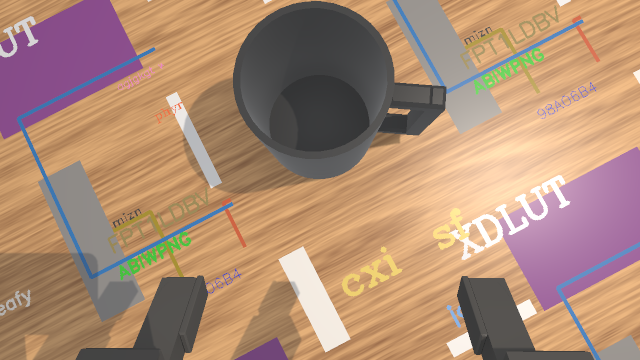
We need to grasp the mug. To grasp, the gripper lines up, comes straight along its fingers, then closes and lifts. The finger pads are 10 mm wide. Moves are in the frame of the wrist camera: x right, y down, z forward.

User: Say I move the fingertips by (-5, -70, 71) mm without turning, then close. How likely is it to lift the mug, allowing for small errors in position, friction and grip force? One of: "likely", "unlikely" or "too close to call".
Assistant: likely

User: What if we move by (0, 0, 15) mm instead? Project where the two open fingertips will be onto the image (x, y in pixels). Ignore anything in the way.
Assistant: (217, 274) and (445, 275)

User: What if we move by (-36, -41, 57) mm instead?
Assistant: (162, 168) and (342, 167)

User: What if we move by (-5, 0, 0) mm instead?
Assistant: (191, 284) and (443, 285)

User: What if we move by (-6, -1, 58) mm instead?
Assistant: (226, 252) and (407, 252)
